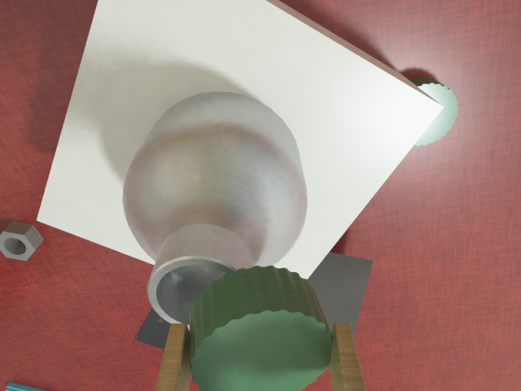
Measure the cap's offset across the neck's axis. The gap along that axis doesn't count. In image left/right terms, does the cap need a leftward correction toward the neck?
Yes

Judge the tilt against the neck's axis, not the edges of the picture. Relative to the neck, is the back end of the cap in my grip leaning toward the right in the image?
Yes

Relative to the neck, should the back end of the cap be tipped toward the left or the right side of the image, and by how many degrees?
Toward the left side, 10 degrees
